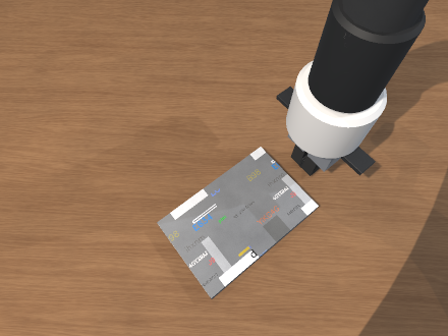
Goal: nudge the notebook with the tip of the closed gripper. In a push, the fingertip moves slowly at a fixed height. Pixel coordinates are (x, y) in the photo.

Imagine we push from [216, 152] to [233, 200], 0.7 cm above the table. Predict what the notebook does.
It slides along with almost no turn.
